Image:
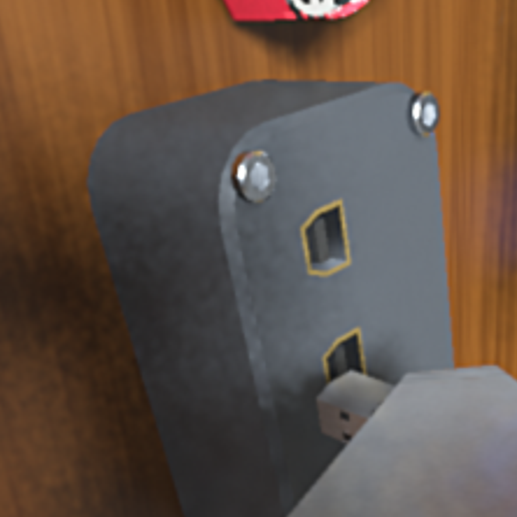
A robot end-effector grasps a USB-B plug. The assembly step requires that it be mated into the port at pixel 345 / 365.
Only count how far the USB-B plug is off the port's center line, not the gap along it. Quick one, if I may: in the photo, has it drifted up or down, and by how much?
Down, 6.1 mm
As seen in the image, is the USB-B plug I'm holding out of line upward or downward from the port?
downward
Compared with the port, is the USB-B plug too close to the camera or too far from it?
Too close
